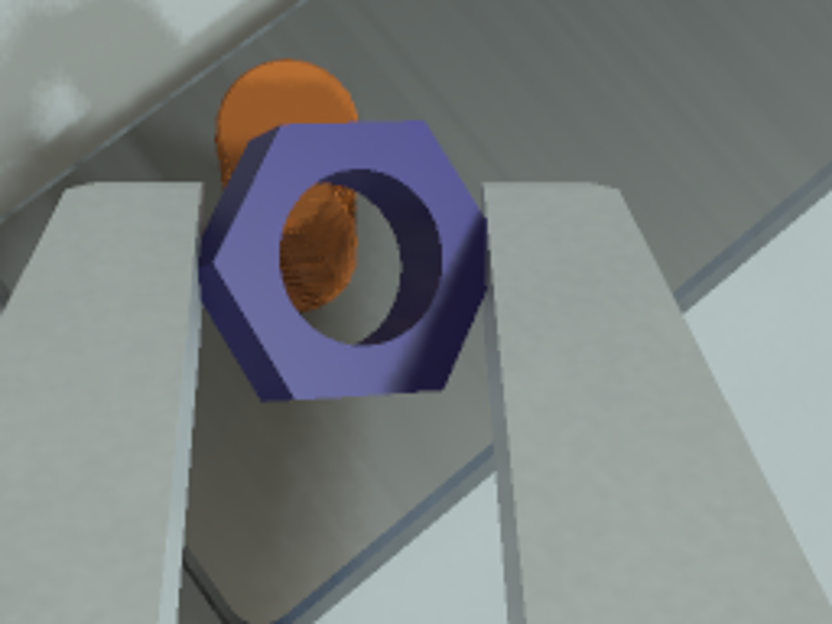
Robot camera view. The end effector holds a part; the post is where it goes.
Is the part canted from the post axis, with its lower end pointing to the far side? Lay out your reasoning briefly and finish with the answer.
Lower end at (323, 266)
10 mm back along its center line: (381, 251)
If it were straight, that would be at (321, 204)
The difference has a component of 46.7 px to the near side
At about 20.81 px/mm, that's 46.7 / 20.81 = 2.2 mm
Its tail end leans asin(2.2 / 10) = 13° that way, so its lower end points to the far side
Answer: yes

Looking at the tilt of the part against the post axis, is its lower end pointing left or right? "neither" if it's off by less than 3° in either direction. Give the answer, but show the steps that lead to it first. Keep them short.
Lower end at (323, 266)
10 mm back along its center line: (381, 251)
If it were straight, that would be at (321, 204)
The difference has a component of 56.8 px right
At about 21.07 px/mm, that's 56.8 / 21.07 = 2.7 mm
Its tail end leans asin(2.7 / 10) = 16° that way, so its lower end points left
Answer: left

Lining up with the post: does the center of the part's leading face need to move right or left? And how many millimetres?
left, 1.6 mm

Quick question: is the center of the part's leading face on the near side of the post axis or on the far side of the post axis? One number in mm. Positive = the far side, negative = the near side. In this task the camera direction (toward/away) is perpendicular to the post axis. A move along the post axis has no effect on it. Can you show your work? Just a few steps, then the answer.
Lower end at (323, 266), post at (285, 123)
Gap along the axis ≈ 4.3 mm
Pushed straight on, it lands at (324, 290)
Its miss has a component of 168.8 px to the near side
Scale that way ≈ 18.18 px/mm
Offset = 168.8 / 18.18 = 9.3 mm
Answer: -9.3

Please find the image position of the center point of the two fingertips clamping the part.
(342, 222)
